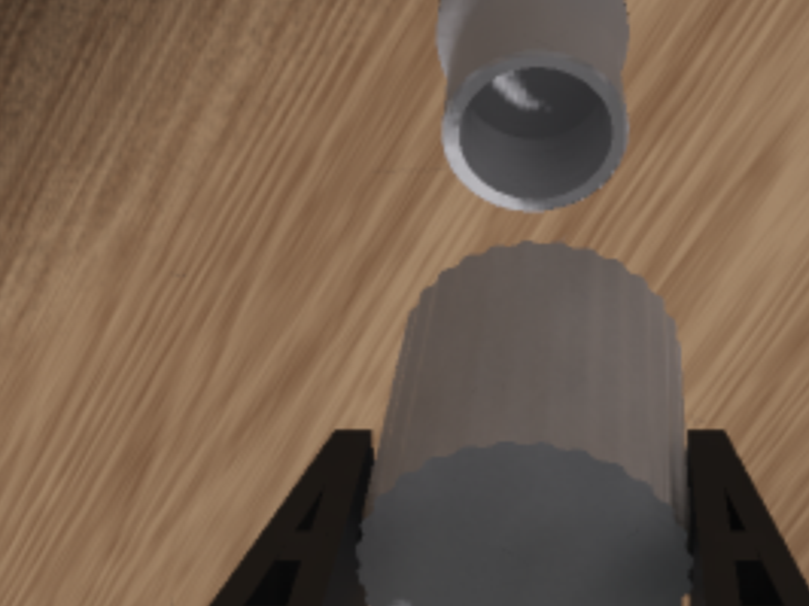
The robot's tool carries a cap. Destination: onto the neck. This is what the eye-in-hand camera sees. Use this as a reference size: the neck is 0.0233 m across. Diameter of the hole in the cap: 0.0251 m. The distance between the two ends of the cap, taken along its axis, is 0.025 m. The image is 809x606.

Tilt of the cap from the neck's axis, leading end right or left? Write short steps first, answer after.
Leading end at (541, 354)
20 mm back along its center line: (527, 521)
If it were straight, that would be at (545, 517)
The difference has a component of 18.3 px left
At about 11.37 px/mm, that's 18.3 / 11.37 = 1.6 mm
Its back end leans asin(1.6 / 20) = 5° that way, so its leading end points right
Final answer: right
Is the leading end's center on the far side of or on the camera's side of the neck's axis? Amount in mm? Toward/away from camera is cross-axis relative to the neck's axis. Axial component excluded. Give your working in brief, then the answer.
Leading end at (541, 354), neck at (536, 135)
Gap along the axis ≈ 29.9 mm
Pushed straight on, it lands at (536, 182)
Its miss has a component of 47.9 px away from the camera
Scale that way ≈ 6.84 px/mm
Offset = 47.9 / 6.84 = 7.0 mm
Final answer: far side, 7.0 mm
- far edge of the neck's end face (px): (538, 210)
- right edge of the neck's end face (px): (625, 131)
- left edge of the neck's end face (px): (445, 138)
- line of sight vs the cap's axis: 44°
